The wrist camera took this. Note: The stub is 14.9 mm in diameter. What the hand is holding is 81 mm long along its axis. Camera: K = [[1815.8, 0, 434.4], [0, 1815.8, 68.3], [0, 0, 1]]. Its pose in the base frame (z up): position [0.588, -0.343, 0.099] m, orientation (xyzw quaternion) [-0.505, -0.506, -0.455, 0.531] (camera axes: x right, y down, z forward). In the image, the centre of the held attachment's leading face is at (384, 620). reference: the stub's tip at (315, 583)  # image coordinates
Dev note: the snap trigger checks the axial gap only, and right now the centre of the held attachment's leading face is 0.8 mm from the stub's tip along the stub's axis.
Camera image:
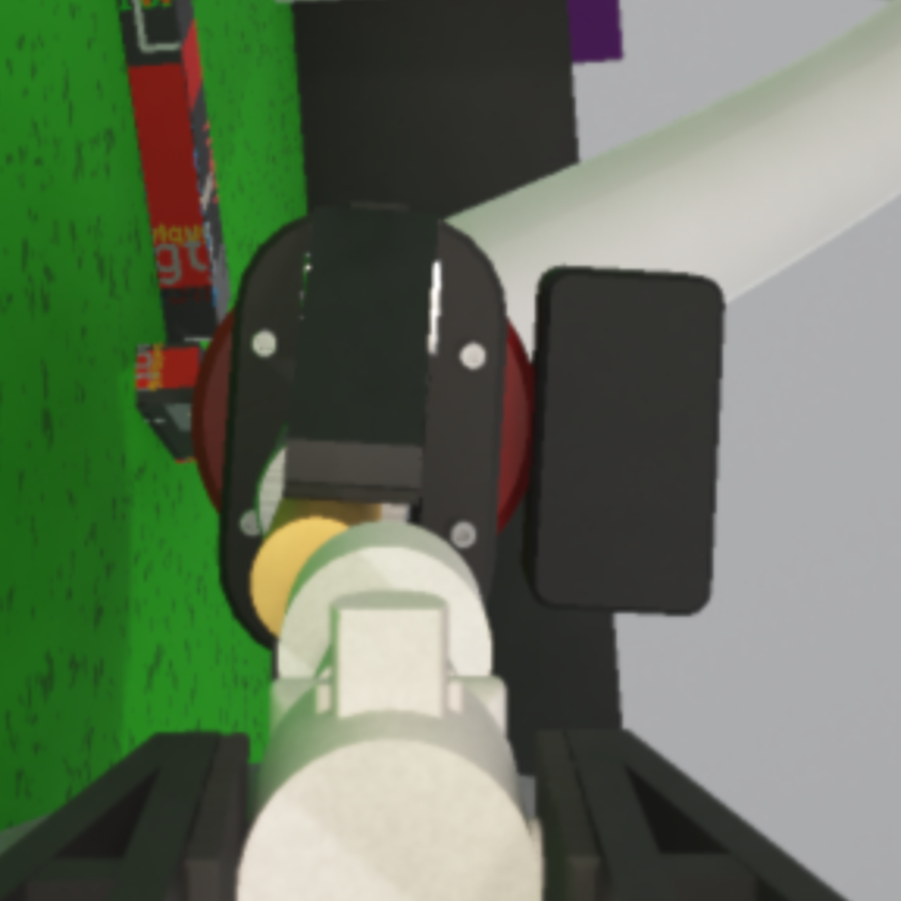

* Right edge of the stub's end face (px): (379, 582)
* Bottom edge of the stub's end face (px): (315, 648)
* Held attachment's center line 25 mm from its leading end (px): (385, 679)
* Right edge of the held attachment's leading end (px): (482, 620)
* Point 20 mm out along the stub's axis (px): (307, 621)
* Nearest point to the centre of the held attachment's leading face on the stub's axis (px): (315, 584)
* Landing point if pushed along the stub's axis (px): (384, 619)
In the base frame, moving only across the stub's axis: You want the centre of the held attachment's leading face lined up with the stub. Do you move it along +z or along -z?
-z
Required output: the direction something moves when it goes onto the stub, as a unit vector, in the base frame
[0.00, 1.00, -0.05]
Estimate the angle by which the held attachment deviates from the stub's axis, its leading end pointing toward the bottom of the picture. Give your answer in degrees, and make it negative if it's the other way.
-1
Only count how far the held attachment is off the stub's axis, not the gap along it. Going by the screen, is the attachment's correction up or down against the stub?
The correction is up on the screen.
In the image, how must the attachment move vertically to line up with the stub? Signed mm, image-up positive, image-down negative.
+4.2 mm
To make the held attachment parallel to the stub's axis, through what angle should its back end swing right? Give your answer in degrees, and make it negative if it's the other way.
-1
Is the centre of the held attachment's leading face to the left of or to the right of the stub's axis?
Right
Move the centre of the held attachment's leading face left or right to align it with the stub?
Left
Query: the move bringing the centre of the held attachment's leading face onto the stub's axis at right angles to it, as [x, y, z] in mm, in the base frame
[-4.7, -0.4, -7.7]
